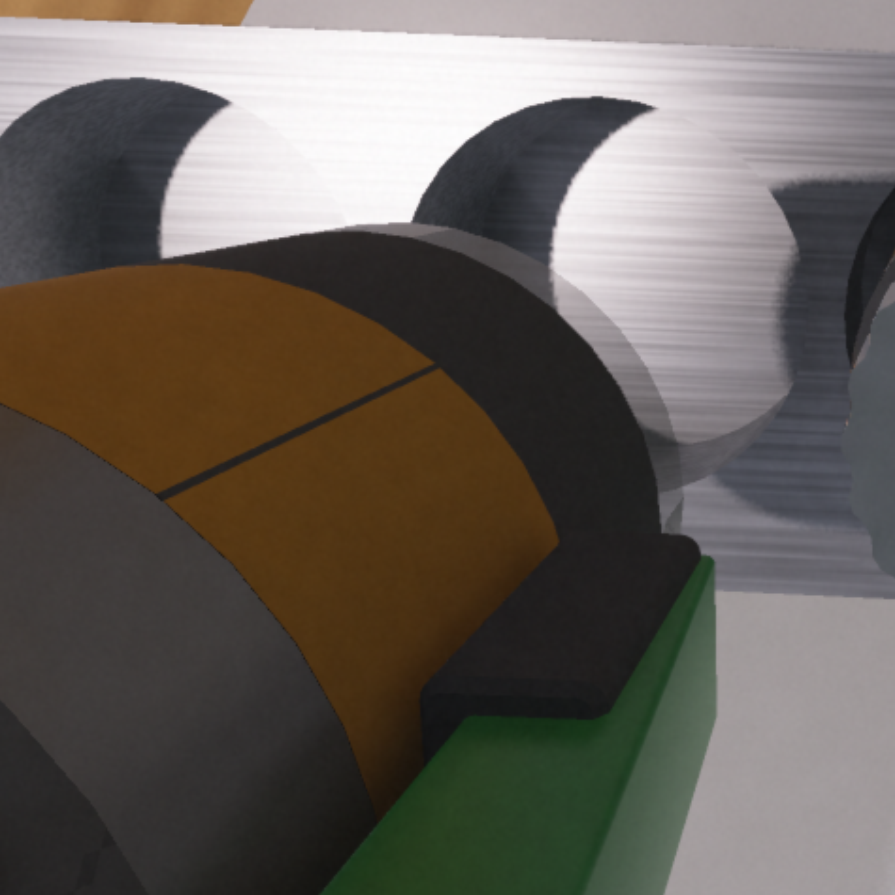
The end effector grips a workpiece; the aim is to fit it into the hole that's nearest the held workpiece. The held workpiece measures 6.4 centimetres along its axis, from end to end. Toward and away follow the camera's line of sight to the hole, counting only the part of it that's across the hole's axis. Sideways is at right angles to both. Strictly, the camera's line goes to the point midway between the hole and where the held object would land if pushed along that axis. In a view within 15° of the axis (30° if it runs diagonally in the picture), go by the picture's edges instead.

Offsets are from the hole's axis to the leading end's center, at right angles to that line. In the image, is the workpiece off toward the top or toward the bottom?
Bottom
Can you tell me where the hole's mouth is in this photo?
(603, 304)
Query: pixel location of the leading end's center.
(433, 475)
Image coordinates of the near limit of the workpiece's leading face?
(627, 360)
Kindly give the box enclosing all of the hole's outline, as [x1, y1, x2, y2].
[400, 97, 806, 497]
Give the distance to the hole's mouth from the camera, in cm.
12.9 cm
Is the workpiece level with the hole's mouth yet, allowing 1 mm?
No
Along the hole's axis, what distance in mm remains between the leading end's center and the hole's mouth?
42.3 mm
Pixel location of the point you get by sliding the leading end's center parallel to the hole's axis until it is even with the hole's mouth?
(618, 350)
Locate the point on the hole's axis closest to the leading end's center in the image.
(409, 405)
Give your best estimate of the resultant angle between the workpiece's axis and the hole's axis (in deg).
0
